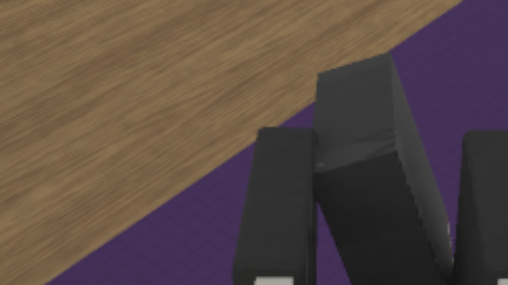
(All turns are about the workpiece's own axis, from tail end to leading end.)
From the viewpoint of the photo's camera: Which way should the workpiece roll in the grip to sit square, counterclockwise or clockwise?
Clockwise
